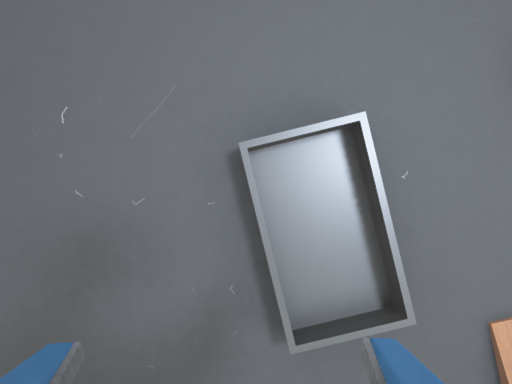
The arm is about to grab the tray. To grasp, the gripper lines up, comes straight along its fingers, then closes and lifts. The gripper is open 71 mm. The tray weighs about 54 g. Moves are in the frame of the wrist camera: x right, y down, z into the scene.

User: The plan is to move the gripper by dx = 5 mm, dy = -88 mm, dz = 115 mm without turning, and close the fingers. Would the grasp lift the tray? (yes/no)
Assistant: no

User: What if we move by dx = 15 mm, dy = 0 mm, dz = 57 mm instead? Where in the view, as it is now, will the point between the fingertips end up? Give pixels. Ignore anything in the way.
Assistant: (270, 289)

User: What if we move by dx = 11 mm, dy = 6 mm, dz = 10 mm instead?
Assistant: (262, 354)

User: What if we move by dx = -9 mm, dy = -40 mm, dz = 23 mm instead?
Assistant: (201, 192)
